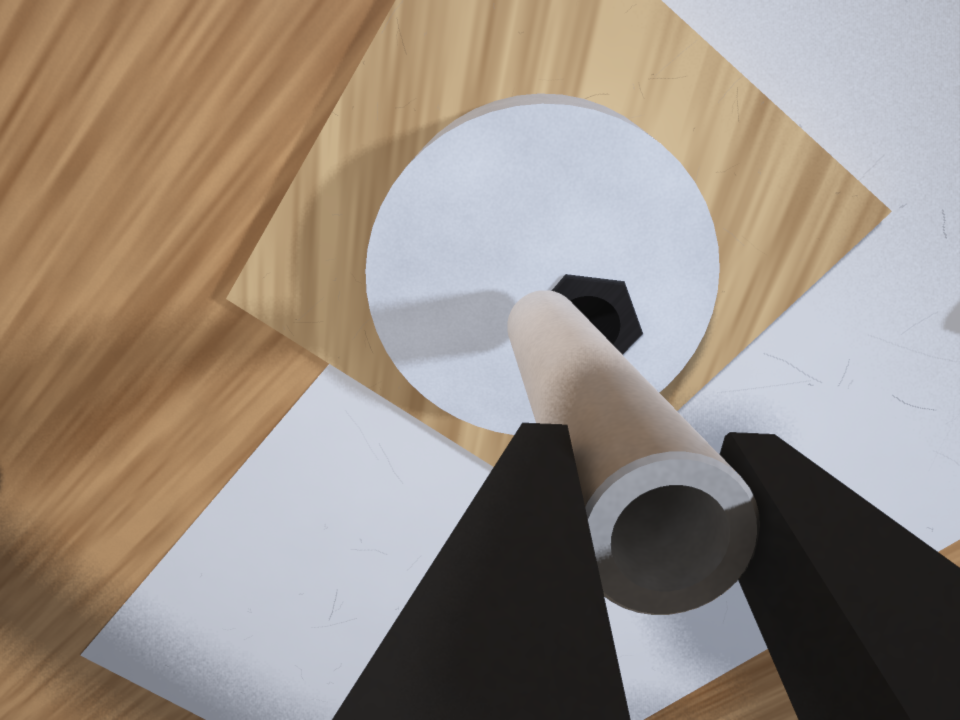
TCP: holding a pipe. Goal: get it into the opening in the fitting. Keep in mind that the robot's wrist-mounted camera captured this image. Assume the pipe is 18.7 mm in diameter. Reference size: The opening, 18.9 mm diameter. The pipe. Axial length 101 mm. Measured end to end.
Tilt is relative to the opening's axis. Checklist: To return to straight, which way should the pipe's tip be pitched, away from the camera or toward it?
The tip should be pitched 11° toward the camera.
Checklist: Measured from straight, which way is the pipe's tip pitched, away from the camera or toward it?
The tip is pitched 11° away from the camera.
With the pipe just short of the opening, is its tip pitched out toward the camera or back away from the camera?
Back away from the camera
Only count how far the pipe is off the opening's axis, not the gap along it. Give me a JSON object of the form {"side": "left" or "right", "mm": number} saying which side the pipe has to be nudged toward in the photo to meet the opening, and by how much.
{"side": "right", "mm": 11}
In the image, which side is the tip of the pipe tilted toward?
Left
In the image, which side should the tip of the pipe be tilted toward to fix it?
Right
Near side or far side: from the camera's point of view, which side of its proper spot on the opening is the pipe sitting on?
Near side
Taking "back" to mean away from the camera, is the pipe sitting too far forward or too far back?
too far forward
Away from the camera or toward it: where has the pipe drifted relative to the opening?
Toward it
